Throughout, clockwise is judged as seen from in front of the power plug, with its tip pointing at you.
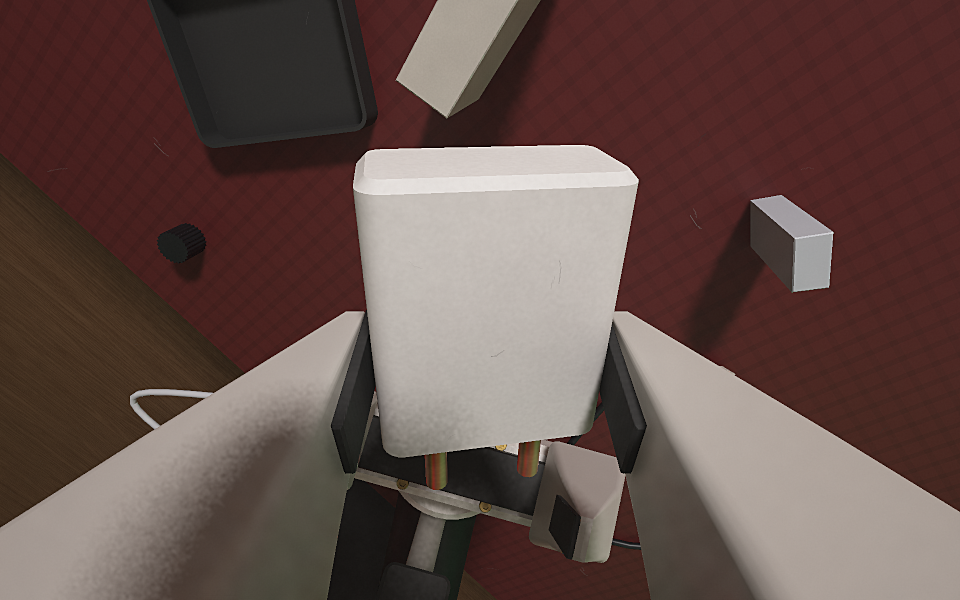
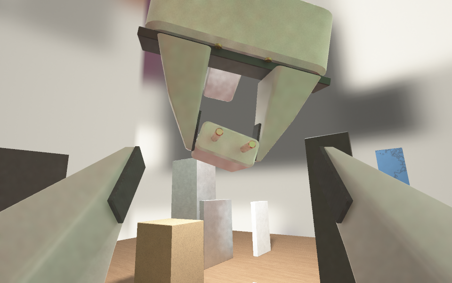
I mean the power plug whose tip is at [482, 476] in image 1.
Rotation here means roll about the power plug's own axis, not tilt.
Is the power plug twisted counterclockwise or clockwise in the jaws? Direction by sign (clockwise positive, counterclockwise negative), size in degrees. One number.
10
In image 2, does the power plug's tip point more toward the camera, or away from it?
Toward
